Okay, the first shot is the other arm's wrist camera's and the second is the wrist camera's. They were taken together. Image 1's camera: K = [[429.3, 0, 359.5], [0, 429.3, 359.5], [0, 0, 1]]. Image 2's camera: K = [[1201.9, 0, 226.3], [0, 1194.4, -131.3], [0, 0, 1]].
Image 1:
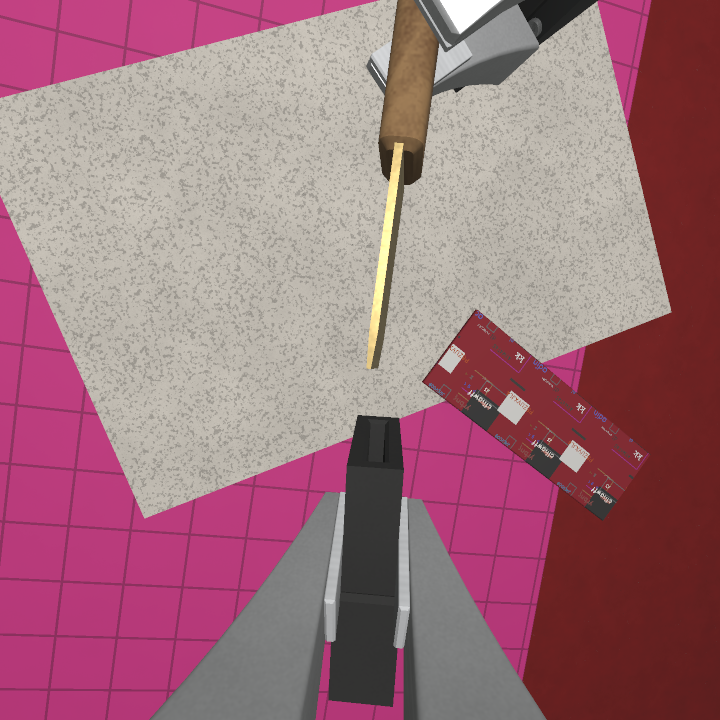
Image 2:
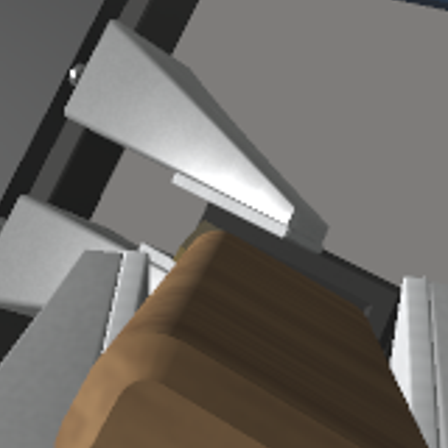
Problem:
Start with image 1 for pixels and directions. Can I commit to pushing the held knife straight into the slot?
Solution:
Not yet. Swing the held knife's rear end 4° to the left and 11° nearer to the camera, pivoting on its tip. Roll it 4° anticlockwise, as seen from its rear end. Move the held knife 2.0 mm to the right. Then slide it straight in.
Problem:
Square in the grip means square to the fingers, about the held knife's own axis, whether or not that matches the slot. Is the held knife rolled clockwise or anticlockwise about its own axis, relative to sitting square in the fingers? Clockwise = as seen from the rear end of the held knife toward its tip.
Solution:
Clockwise
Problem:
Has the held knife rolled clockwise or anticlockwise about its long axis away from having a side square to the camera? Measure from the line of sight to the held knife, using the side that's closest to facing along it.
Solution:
Clockwise
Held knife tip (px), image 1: (373, 368)
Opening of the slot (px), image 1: (377, 438)
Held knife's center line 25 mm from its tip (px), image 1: (386, 265)
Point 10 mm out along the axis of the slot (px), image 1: (379, 399)
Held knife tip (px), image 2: (273, 263)
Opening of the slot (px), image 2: (285, 281)
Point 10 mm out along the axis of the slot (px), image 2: (276, 279)
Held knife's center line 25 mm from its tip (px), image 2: (272, 283)
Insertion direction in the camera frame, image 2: [0.18, 0.35, 0.92]
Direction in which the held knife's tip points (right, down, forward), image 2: [0.04, 0.22, 0.98]
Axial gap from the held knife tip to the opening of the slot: 17.8 mm
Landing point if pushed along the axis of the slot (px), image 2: (289, 269)
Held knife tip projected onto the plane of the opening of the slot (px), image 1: (368, 437)
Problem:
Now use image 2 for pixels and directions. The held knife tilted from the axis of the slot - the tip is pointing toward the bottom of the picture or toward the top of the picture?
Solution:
Up
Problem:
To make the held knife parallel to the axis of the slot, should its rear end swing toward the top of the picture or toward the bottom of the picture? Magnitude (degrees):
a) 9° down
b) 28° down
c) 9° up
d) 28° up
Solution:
c
